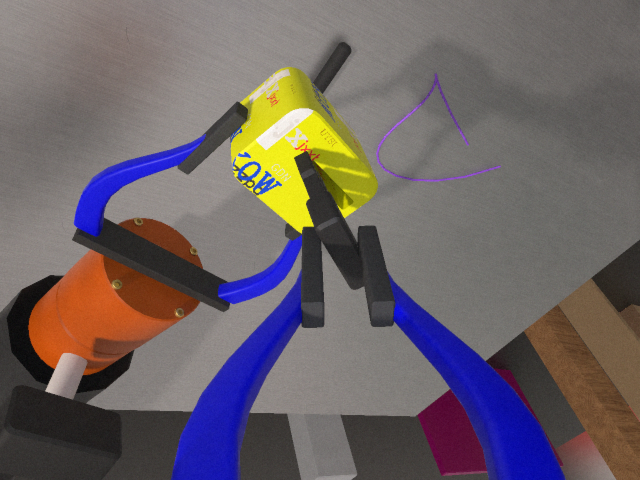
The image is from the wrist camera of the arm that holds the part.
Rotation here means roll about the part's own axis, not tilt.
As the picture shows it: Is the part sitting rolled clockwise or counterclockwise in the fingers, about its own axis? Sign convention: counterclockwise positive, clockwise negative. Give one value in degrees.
24
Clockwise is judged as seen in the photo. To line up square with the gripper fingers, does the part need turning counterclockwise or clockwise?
Clockwise
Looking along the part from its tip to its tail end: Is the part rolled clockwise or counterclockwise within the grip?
Clockwise
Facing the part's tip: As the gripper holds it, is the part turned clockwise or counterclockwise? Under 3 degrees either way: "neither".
Clockwise
